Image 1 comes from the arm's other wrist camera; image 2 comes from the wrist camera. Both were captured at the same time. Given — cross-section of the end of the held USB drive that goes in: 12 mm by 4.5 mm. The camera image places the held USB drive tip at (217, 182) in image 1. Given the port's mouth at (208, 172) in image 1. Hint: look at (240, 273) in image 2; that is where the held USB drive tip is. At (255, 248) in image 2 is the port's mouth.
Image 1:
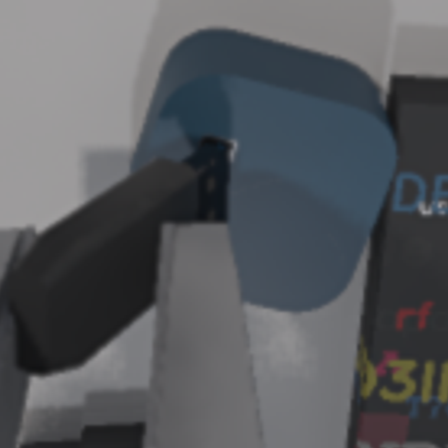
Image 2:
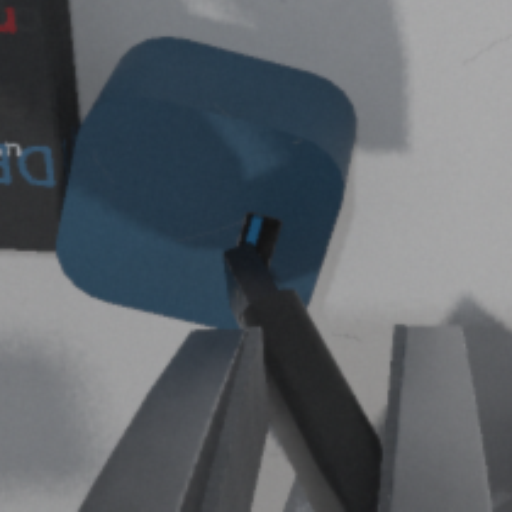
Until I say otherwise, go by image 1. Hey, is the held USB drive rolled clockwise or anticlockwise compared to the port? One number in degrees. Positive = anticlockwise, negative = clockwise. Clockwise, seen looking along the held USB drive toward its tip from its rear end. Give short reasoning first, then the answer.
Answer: Across its tip, its midline runs from (216, 219) to (218, 145)
Matched to the port, that would run from (206, 214) to (229, 150)
So it's rolled about 18° anticlockwise
Answer: 18

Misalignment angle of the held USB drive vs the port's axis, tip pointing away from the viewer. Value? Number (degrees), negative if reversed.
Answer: 9

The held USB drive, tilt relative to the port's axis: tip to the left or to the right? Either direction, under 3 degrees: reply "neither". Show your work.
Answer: Tip at (217, 182)
30 mm back along its center line: (98, 271)
If it were straight, that would be at (221, 319)
The difference has a component of 123.1 px to the left
At about 7.81 px/mm, that's 123.1 / 7.81 = 15.8 mm
Its rear end leans asin(15.8 / 30) = 32° that way, so its tip points to the right
Answer: right

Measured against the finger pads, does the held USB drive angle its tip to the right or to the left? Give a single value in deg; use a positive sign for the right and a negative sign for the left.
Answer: 30

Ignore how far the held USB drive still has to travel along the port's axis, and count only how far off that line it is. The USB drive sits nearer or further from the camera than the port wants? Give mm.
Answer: Nearer, 0.9 mm.

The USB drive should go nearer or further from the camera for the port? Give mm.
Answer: Further, 0.9 mm.
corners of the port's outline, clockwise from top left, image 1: (204, 134), (235, 142), (212, 209), (181, 202)
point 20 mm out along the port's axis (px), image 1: (208, 254)
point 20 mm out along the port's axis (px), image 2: (225, 350)
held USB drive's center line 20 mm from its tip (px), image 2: (294, 376)
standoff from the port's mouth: 4.3 mm
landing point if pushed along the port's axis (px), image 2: (245, 253)
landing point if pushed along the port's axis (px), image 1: (217, 167)

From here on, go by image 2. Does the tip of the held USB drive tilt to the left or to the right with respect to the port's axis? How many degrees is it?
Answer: 33 degrees left

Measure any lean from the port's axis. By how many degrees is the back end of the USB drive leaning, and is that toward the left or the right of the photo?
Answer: 33°, toward the right.
